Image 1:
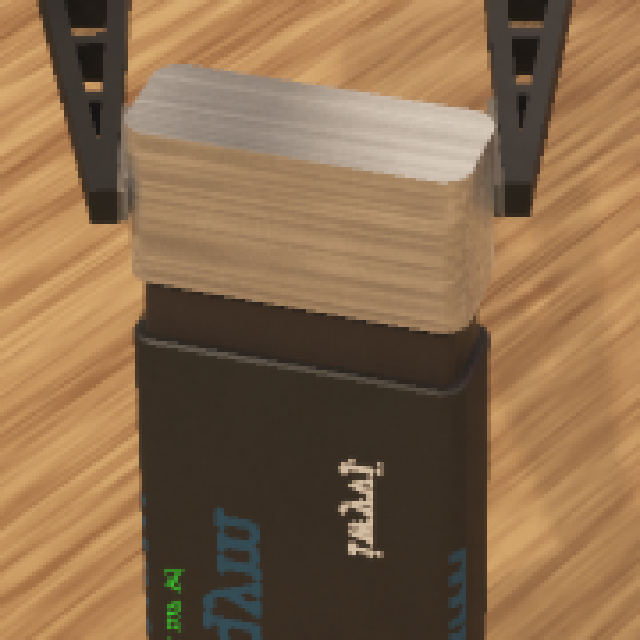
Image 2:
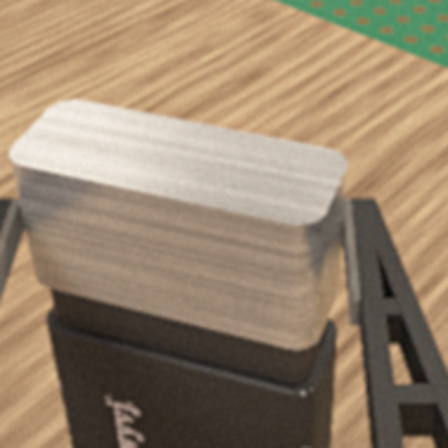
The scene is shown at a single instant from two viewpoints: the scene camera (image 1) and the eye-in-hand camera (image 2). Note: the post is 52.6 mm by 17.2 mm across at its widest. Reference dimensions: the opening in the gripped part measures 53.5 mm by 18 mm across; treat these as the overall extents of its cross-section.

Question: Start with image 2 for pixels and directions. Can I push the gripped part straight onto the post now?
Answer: Yes. It's lined up and straight, so slide it straight on.

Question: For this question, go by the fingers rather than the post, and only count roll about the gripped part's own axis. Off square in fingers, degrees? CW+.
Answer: +19°

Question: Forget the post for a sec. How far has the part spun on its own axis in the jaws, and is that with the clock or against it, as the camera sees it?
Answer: 19 degrees with the clock
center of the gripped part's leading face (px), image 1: [312, 272]
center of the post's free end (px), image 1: [310, 280]
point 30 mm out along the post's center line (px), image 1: [308, 124]
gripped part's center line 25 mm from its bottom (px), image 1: [310, 141]
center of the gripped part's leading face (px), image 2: [186, 278]
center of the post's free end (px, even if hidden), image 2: [187, 285]
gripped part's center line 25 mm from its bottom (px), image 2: [178, 174]
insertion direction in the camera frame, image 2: [0.00, 0.81, 0.59]
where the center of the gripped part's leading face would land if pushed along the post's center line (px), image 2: [186, 285]
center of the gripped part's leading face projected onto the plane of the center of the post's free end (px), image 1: [312, 280]

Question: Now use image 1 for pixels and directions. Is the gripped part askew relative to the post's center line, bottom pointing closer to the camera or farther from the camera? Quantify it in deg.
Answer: 0°

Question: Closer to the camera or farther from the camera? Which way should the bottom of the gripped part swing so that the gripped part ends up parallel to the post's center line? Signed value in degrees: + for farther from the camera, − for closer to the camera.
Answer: 0
